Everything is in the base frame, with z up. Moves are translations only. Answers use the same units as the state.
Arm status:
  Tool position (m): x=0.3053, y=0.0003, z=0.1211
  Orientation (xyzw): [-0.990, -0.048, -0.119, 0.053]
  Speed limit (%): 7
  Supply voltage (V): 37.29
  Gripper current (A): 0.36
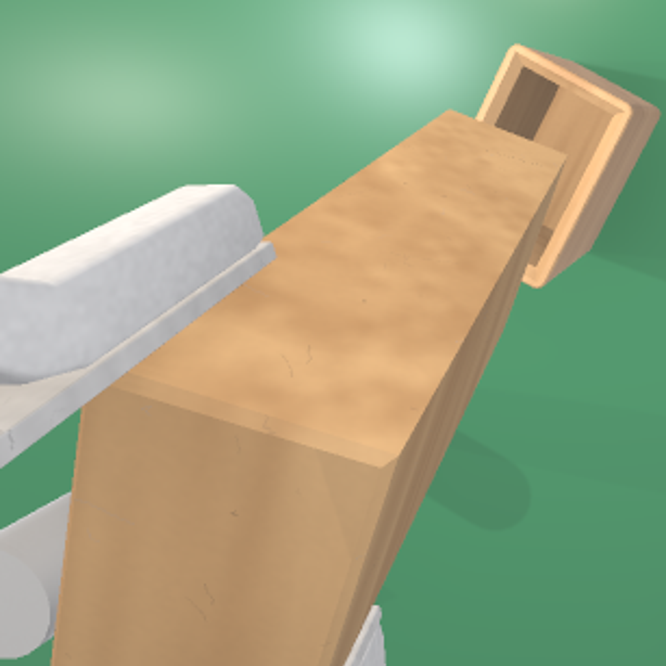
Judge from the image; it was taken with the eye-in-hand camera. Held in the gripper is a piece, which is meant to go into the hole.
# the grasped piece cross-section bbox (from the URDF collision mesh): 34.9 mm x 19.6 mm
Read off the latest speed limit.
7%

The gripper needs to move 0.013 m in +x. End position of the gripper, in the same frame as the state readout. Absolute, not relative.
x=0.3183, y=0.0003, z=0.1211
